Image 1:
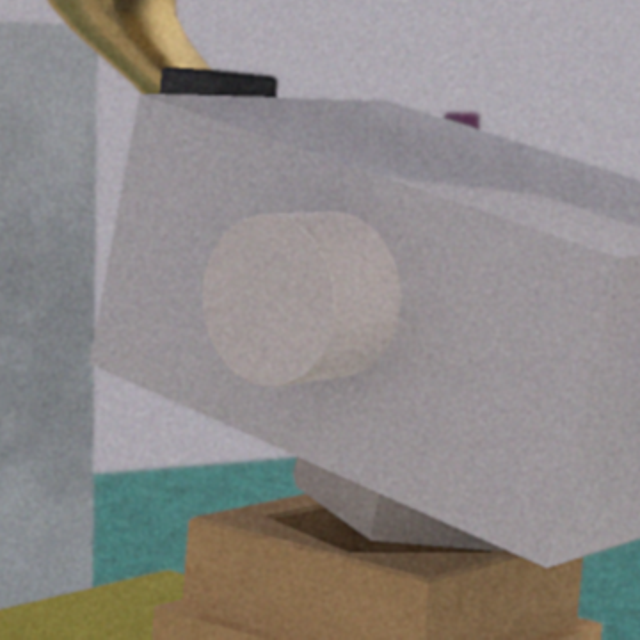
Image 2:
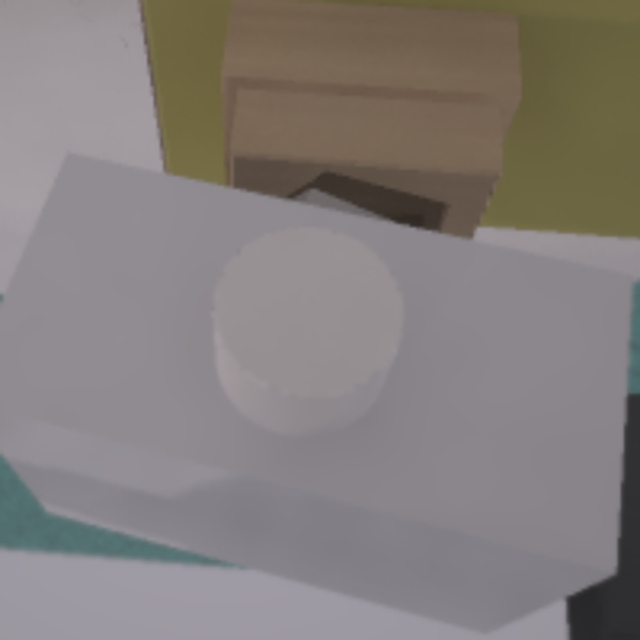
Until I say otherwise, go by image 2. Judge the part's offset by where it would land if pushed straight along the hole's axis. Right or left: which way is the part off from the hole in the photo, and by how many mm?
Left, 2 mm
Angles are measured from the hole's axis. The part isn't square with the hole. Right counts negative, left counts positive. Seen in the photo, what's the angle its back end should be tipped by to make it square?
-9°
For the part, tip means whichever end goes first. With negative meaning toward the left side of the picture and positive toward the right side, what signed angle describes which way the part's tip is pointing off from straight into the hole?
+9°
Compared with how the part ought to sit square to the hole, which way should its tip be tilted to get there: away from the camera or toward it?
Toward it
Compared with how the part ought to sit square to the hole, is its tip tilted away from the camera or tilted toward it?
Away from the camera
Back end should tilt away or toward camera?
away
